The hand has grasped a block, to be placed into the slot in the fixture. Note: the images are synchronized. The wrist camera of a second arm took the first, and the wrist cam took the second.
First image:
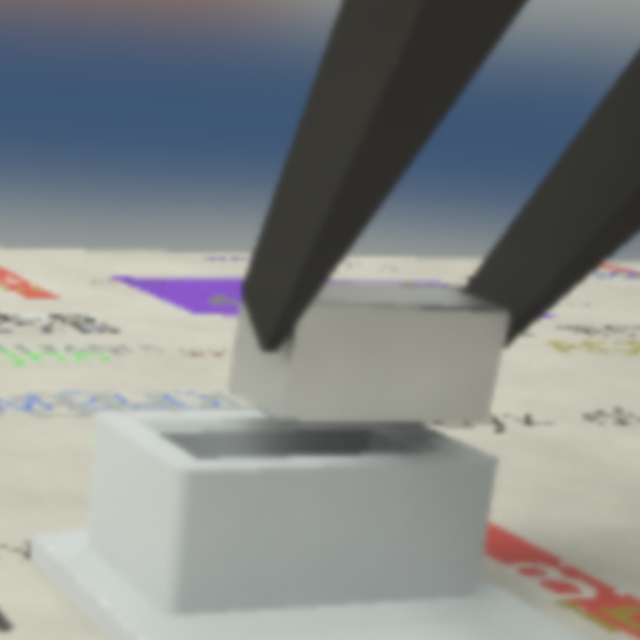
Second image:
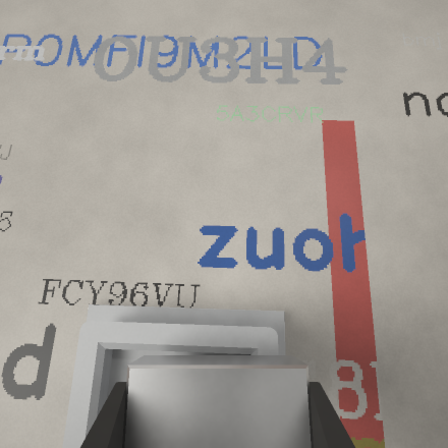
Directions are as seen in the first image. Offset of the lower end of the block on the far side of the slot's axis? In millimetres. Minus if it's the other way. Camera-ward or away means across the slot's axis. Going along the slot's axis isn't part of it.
8.0

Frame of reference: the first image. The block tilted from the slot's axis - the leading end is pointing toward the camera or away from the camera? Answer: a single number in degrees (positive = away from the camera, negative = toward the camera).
1

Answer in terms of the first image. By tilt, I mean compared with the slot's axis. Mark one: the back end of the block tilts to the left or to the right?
right

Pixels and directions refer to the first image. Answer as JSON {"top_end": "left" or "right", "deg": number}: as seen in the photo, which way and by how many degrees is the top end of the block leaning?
{"top_end": "right", "deg": 3}

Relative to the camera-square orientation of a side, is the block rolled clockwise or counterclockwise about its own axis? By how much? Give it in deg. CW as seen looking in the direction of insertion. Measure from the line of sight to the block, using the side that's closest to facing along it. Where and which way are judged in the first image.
34° counterclockwise

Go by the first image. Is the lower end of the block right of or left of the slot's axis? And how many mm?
10.8 mm right

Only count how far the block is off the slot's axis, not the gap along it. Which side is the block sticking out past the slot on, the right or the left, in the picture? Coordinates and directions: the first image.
right

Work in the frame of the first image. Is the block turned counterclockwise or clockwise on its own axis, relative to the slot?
counterclockwise
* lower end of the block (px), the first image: (356, 409)
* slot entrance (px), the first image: (292, 436)
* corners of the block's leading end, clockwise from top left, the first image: (231, 394), (423, 396), (481, 424), (281, 423)
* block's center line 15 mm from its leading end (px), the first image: (370, 329)
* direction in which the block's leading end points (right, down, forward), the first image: [-0.11, 0.94, 0.31]
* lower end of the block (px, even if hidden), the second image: (217, 392)
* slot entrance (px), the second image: (174, 393)
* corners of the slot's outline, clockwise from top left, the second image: (103, 349), (251, 354), (251, 441), (92, 433)
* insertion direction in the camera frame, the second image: [0.03, 0.33, 0.94]
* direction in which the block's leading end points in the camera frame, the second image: [0.00, 0.29, 0.96]
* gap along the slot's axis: 4.5 mm
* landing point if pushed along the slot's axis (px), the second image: (218, 390)
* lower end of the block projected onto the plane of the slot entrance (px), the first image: (353, 432)

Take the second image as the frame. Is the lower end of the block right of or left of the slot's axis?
right

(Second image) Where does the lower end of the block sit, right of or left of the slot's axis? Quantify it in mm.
13.4 mm right

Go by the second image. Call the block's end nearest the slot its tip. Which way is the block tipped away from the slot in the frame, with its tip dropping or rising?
rising
